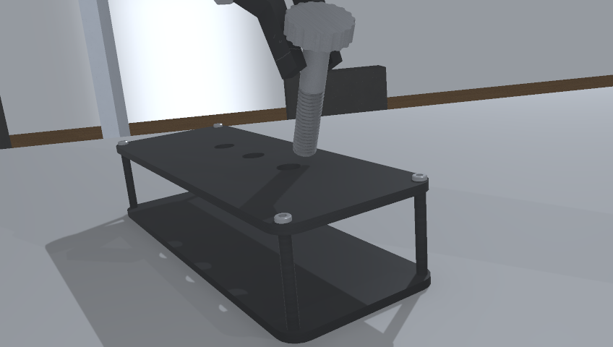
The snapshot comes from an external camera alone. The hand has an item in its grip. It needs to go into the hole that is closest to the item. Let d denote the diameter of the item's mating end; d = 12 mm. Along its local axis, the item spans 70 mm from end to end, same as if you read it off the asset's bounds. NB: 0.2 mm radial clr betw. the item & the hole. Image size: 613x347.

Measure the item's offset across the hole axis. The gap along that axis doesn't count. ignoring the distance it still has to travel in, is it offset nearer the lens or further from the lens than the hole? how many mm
further from the lens, 5.0 mm

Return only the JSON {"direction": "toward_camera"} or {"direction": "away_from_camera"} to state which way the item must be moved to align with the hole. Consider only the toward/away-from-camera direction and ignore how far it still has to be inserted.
{"direction": "toward_camera"}

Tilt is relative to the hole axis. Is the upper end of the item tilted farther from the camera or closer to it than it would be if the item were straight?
closer

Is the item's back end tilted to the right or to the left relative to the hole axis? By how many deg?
9 deg right

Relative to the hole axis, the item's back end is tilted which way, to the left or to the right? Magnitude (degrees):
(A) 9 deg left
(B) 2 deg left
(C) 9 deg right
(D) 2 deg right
C

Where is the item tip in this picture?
[304, 149]

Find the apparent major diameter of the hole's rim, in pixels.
25

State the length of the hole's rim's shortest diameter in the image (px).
6

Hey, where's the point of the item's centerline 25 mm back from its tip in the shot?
[309, 107]

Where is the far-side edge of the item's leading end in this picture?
[304, 142]

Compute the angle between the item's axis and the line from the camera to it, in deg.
51

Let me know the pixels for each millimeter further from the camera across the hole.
0.5

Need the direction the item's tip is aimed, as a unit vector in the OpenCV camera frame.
[-0.10, 0.74, 0.66]

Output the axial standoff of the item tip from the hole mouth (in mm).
6.6

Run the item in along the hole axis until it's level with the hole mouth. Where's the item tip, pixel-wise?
[305, 162]

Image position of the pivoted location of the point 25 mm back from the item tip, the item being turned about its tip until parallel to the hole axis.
[300, 98]
